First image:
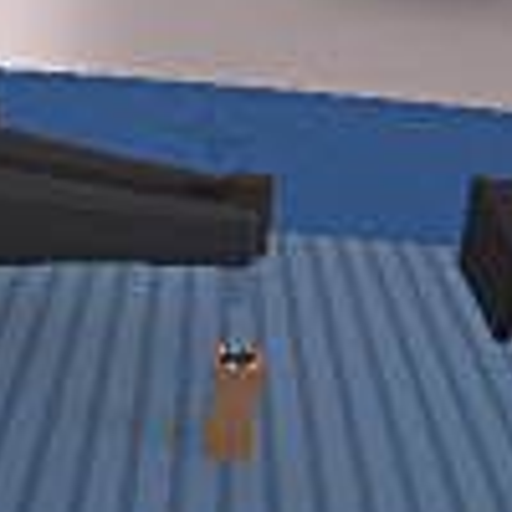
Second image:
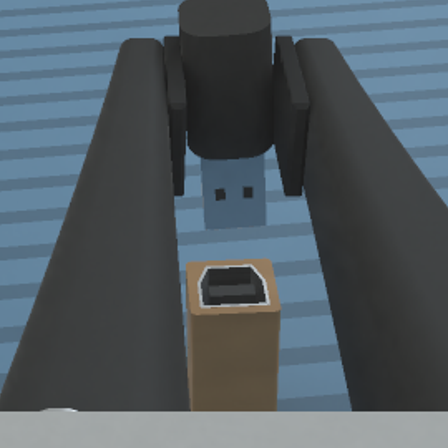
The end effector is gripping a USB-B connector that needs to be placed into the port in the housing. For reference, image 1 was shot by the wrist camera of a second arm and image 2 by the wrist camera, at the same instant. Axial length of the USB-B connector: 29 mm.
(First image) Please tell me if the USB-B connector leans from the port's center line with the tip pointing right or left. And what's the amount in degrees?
0 deg

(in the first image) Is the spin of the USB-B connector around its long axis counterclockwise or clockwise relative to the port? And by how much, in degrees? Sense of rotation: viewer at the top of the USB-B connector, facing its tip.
1 deg clockwise

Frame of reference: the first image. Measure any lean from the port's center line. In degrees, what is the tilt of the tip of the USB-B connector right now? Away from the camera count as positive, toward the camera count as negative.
-3°

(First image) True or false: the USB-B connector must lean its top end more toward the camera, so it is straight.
True

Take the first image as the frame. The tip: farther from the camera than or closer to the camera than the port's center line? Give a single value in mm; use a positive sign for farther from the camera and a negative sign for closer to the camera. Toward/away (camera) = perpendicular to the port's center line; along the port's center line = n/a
0.1
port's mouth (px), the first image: (237, 357)
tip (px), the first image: (236, 302)
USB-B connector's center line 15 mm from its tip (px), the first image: (243, 239)
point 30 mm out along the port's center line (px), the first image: (250, 235)
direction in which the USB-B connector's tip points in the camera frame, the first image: [-0.06, 0.96, 0.29]
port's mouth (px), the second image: (232, 285)
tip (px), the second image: (233, 212)
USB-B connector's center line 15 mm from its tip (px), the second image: (228, 116)
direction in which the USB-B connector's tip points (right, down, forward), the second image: [0.09, 0.86, 0.51]
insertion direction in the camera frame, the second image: [0.04, 0.86, 0.52]
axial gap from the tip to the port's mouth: 13.7 mm
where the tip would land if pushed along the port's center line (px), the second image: (232, 293)
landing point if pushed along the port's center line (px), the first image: (231, 356)
